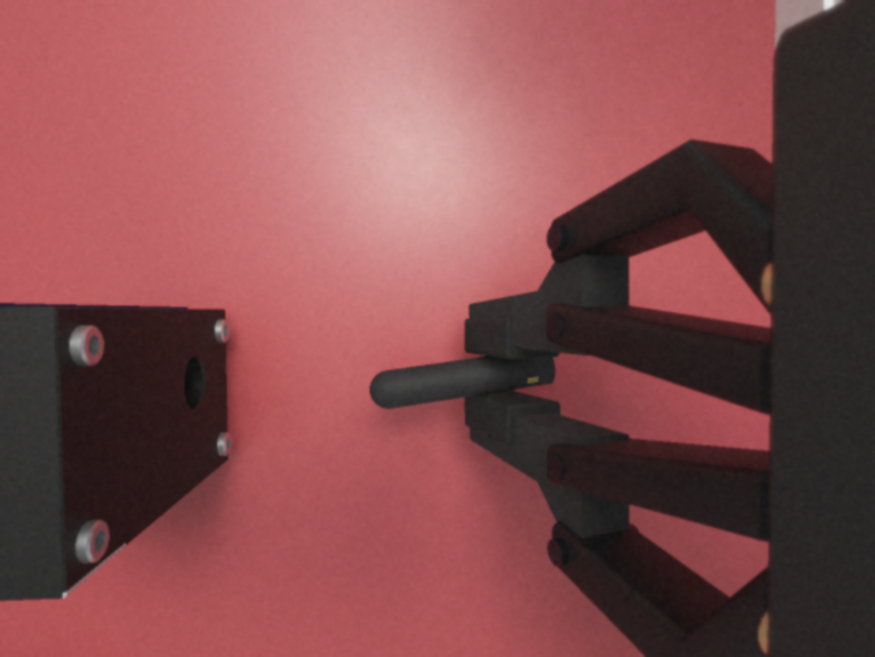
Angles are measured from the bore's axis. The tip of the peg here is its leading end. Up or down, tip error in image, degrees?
Down 7°
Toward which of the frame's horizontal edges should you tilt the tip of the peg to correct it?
Toward the top edge
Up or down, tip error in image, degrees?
Down 7°
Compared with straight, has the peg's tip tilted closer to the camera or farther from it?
Closer to the camera.
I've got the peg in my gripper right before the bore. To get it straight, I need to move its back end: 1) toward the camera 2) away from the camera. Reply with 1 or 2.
1
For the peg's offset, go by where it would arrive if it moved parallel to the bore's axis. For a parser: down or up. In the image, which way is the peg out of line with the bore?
down
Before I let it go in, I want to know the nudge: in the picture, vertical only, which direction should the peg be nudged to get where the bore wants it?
Up
